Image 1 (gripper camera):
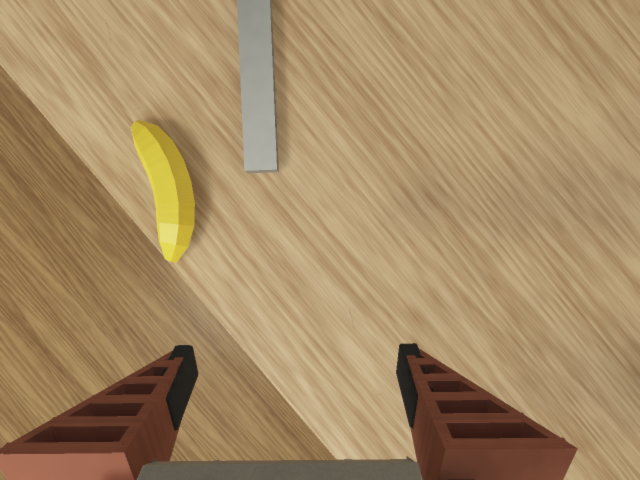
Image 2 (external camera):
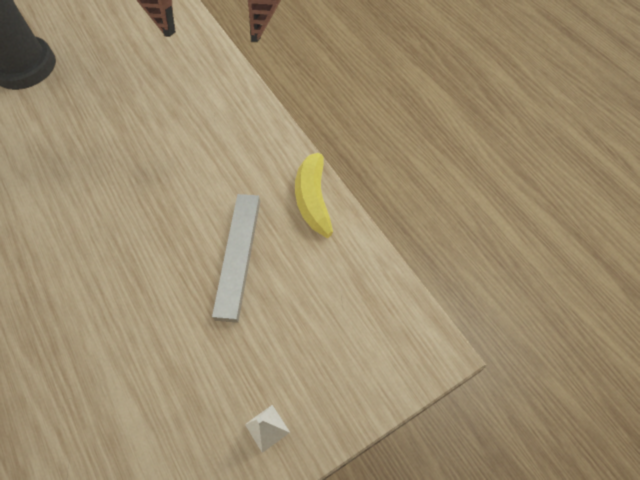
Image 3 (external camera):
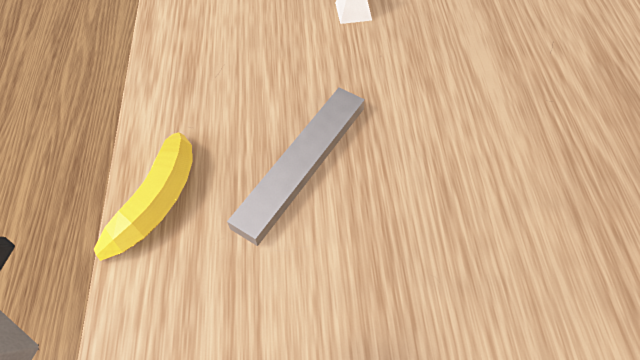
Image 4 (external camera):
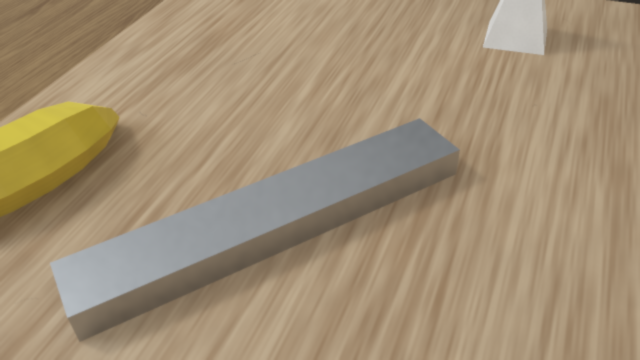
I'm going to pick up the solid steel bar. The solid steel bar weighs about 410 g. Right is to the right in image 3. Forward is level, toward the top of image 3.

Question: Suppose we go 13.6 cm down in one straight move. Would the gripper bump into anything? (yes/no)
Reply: no
